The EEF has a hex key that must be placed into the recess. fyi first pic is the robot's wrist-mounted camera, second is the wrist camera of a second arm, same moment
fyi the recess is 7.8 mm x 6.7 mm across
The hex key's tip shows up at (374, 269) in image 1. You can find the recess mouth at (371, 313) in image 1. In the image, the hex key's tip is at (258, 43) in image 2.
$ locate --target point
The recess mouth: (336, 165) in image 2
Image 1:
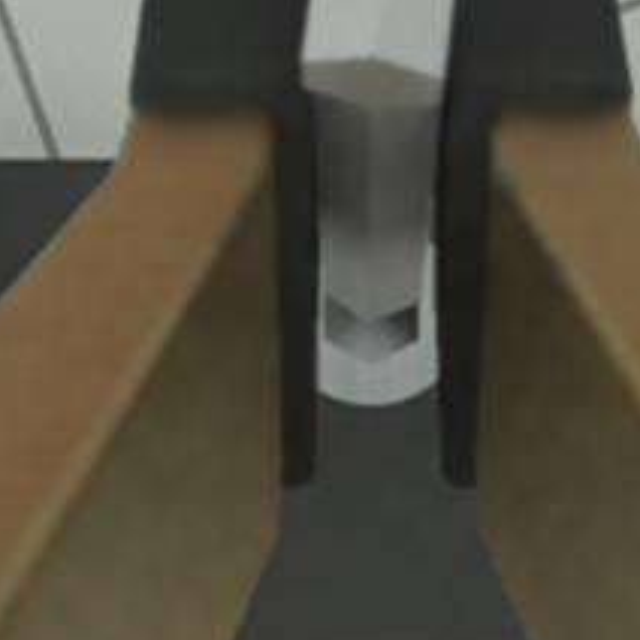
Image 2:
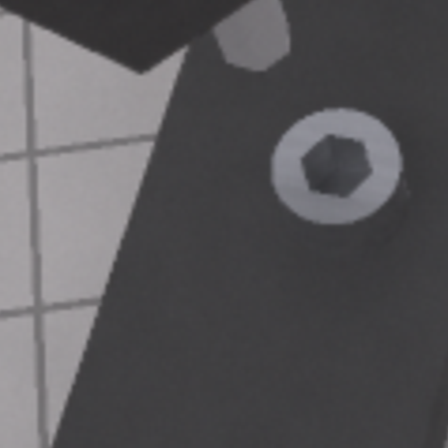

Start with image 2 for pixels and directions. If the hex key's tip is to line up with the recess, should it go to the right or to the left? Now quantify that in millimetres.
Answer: 4 mm right

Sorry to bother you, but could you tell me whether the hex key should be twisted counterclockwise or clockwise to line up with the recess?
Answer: Counterclockwise

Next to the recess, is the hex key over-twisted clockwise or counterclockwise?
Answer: clockwise

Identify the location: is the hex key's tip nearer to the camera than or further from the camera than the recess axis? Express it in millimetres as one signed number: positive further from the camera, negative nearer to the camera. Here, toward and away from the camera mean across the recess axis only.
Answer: 2

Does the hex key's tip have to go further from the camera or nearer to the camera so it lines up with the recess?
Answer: Nearer

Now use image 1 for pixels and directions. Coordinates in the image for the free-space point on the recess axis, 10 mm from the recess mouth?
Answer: (373, 268)

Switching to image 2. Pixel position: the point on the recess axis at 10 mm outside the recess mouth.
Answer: (324, 121)

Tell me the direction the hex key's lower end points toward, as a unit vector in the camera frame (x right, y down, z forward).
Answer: [0.06, 0.46, 0.89]

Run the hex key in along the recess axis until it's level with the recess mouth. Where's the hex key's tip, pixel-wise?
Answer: (292, 156)

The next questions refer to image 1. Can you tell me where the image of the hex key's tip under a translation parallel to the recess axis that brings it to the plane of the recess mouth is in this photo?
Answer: (370, 377)
